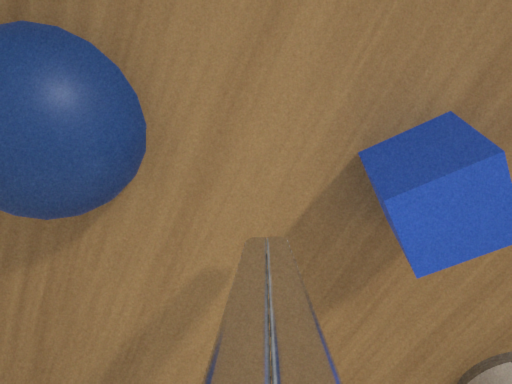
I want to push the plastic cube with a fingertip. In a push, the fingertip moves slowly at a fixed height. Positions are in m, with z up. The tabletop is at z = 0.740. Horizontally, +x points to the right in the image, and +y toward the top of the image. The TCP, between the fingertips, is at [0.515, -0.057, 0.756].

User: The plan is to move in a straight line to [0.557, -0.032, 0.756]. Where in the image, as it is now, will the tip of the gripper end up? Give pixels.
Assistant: [401, 177]

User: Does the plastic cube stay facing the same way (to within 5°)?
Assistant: No
